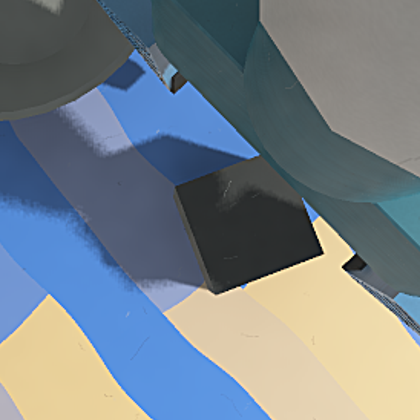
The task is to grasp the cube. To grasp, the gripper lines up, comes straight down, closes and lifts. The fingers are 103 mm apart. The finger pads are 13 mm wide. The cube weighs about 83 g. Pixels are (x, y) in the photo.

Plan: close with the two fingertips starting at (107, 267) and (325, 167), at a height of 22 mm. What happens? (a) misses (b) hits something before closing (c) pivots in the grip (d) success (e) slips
d
